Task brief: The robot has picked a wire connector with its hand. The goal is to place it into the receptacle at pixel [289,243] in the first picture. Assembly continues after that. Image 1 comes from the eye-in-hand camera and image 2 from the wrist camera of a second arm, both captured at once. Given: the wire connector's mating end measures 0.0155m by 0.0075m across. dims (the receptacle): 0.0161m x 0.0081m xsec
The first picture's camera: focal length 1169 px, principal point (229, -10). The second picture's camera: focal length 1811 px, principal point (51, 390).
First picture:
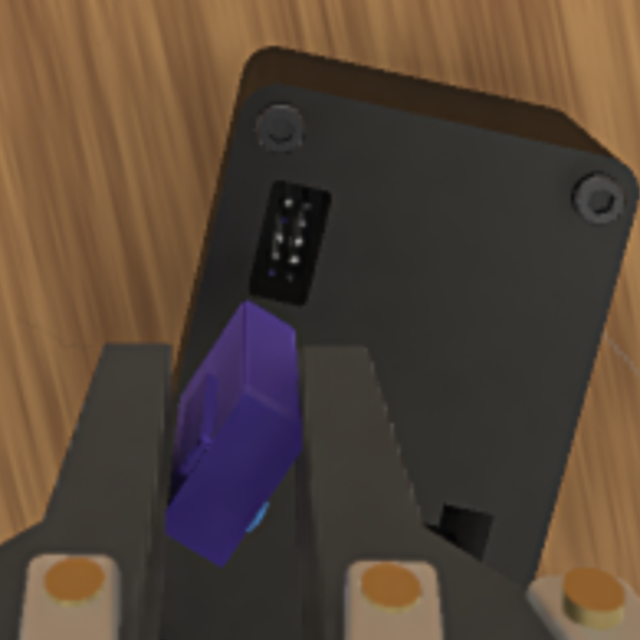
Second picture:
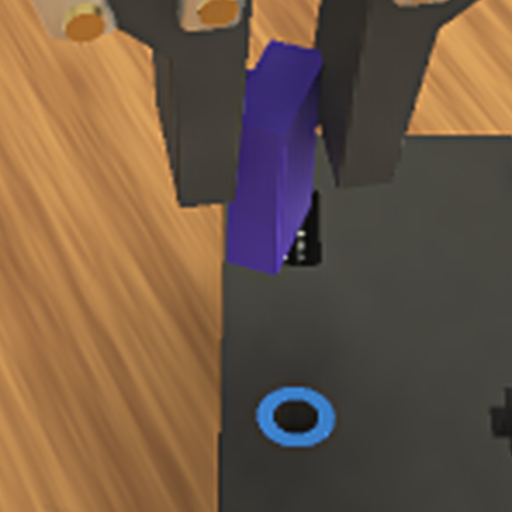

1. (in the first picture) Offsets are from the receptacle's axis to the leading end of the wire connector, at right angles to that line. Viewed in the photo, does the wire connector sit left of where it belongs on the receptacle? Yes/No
Yes

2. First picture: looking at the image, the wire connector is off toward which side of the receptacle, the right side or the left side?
the left side

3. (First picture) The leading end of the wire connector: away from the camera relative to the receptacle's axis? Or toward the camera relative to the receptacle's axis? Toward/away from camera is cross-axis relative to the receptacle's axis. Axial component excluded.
away

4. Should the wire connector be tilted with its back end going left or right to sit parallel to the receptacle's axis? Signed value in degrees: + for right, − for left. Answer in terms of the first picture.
0

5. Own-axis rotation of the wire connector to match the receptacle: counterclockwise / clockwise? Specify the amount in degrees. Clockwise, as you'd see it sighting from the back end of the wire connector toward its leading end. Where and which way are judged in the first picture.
counterclockwise, 19°

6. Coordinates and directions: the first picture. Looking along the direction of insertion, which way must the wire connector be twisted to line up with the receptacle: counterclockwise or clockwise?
counterclockwise

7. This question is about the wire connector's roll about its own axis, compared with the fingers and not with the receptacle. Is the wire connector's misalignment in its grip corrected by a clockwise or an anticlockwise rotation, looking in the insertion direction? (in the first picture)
Anticlockwise

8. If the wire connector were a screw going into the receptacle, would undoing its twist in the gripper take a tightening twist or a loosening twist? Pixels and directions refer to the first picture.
It would take a loosening twist of 31 degrees.
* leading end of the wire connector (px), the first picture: (237, 364)
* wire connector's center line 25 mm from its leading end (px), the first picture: (233, 472)
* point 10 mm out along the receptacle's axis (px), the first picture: (292, 271)
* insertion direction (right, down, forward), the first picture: [0.02, -0.12, 0.99]
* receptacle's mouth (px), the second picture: (292, 226)
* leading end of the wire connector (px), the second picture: (269, 232)
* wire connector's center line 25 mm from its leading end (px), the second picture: (277, 95)
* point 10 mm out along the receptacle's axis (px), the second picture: (296, 177)
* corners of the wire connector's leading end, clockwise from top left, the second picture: (262, 190), (312, 203), (276, 277), (224, 263)
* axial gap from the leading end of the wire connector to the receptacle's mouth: 11.3 mm
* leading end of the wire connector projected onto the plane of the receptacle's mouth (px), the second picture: (265, 288)
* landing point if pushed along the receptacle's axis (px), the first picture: (238, 327)

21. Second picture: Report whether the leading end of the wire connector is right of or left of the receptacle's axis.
left
